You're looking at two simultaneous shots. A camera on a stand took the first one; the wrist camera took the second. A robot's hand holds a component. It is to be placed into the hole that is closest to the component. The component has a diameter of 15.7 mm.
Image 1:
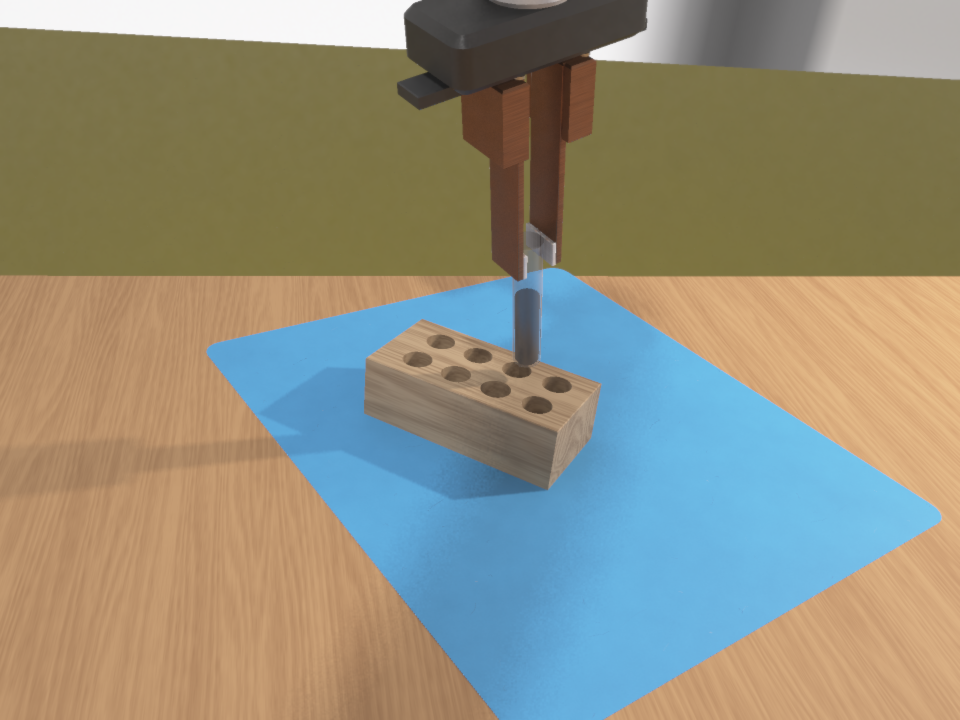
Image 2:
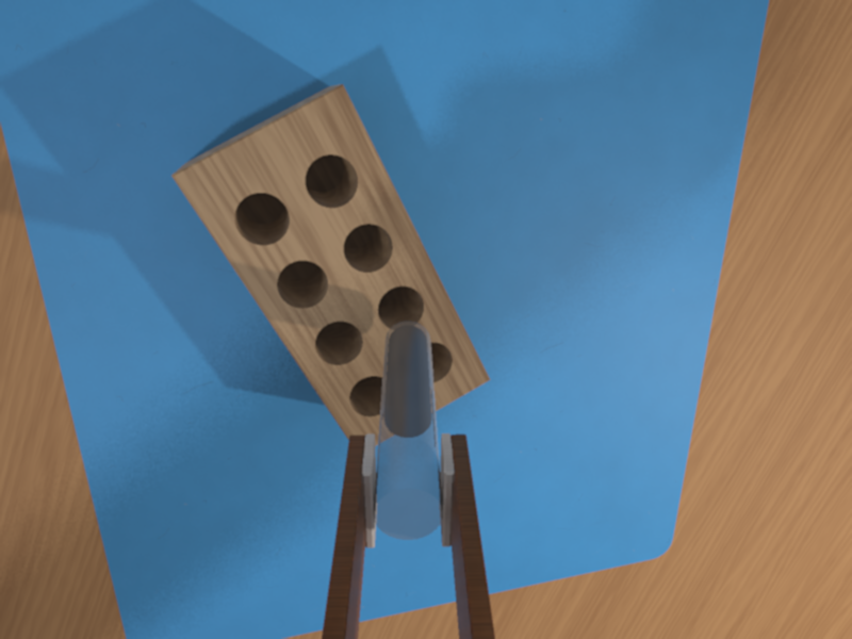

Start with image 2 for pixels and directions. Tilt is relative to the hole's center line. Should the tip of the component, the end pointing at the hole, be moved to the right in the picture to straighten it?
No
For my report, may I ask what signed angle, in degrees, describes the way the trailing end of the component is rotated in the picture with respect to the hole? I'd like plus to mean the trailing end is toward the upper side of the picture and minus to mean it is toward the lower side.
-6°
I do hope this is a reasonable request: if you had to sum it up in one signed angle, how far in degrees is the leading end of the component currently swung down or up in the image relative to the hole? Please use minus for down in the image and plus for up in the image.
+6°
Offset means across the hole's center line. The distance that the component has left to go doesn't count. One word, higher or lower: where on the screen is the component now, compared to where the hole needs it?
lower
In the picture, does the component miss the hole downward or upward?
It misses downward in the picture.
